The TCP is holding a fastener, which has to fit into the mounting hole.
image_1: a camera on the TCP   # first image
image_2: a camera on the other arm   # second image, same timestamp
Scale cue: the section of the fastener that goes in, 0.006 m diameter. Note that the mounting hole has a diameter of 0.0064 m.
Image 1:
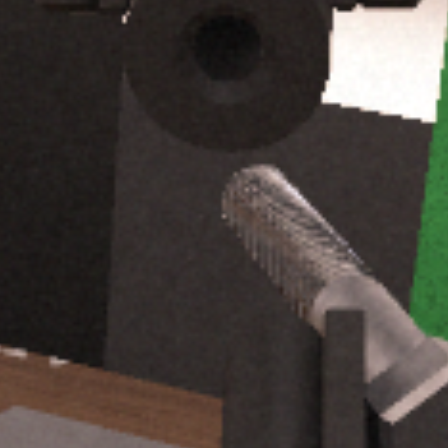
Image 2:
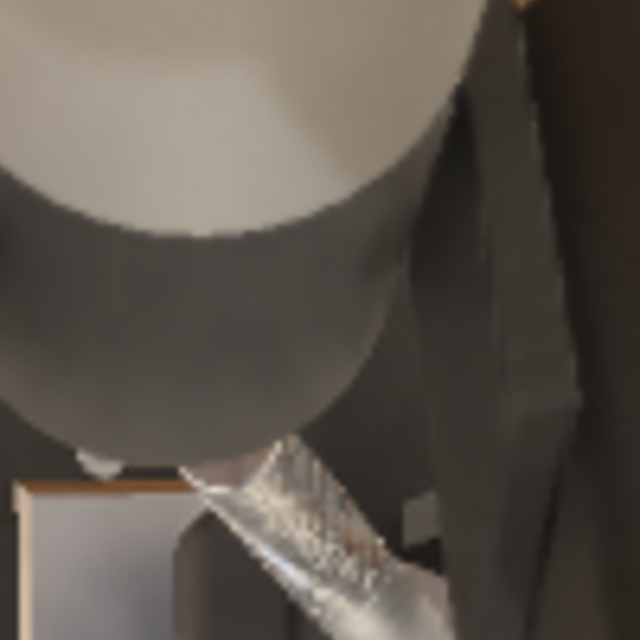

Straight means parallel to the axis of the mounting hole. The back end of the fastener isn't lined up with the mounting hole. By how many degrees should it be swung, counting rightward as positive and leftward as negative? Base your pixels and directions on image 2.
-20.0°

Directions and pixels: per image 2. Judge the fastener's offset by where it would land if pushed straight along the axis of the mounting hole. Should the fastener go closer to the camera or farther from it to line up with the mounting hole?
Closer

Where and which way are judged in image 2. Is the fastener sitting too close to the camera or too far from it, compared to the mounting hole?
Too far

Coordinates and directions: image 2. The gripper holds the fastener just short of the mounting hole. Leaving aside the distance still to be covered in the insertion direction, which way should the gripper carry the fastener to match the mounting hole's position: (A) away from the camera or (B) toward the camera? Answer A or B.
B

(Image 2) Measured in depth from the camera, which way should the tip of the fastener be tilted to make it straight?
Toward the camera

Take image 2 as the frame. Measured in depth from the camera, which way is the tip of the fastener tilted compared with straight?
Away from the camera

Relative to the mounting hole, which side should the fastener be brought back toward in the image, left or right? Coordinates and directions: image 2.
Left

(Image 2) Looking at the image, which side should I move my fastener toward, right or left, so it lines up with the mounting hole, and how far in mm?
Left, 4 mm

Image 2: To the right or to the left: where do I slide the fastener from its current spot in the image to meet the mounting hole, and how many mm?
To the left, 4 mm
